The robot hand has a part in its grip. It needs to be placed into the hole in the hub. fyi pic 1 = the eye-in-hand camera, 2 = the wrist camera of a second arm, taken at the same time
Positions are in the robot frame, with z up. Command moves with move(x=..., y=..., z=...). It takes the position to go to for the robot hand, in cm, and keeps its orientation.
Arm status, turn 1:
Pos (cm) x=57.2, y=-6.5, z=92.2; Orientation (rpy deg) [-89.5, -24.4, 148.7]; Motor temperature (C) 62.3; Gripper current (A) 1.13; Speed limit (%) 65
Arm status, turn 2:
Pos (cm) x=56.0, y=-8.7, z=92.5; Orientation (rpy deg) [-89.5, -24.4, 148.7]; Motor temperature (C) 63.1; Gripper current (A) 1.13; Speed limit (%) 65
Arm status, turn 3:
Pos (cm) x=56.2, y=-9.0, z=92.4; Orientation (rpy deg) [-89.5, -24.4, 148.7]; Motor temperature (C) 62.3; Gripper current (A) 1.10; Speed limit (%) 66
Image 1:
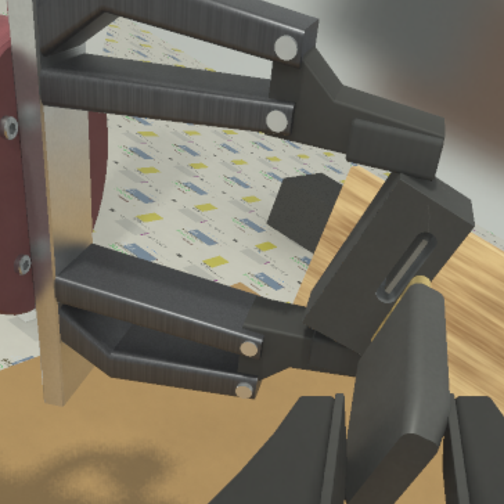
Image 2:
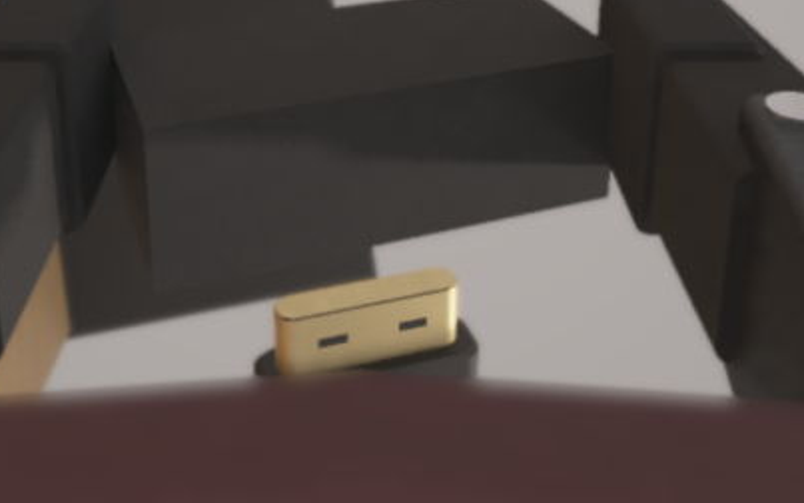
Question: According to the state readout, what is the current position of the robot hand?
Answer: x=56.2, y=-9.0, z=92.4
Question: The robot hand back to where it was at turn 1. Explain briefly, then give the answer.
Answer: Now at x=56.2, y=-9.0, z=92.4
Move by x=1.0, y=2.5, z=-0.2
x: 56.2 + 1.0 = 57.2
y: -9.0 + 2.5 = -6.5
z: 92.4 - 0.2 = 92.2
So: move(x=57.2, y=-6.5, z=92.2)
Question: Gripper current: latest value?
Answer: 1.10 A
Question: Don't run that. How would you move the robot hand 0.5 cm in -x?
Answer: move(x=55.7, y=-9.0, z=92.4)
